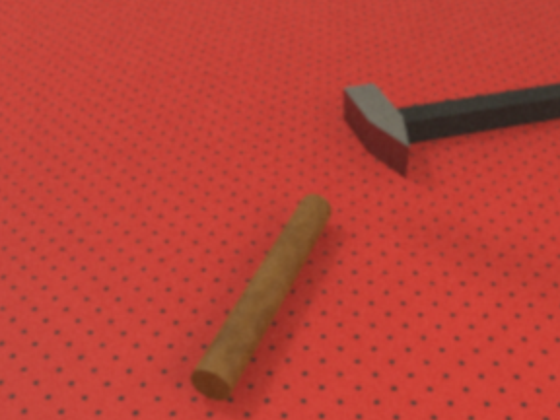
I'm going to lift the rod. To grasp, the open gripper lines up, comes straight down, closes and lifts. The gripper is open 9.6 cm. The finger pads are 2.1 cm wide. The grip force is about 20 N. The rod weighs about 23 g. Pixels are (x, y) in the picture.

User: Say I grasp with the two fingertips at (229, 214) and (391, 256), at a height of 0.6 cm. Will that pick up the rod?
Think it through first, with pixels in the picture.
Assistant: Way in: clear.
The fingers overlap it by 1.3 cm from their tips.
Width at the pads: 1.9 cm
Once gripped, the pads press on it head-on.
Weight: about 23 g
Center of mass: (270, 284), 4.9 cm horizontally from the middle of where it's gripped
The pads can hold that.
Answer: Yes.
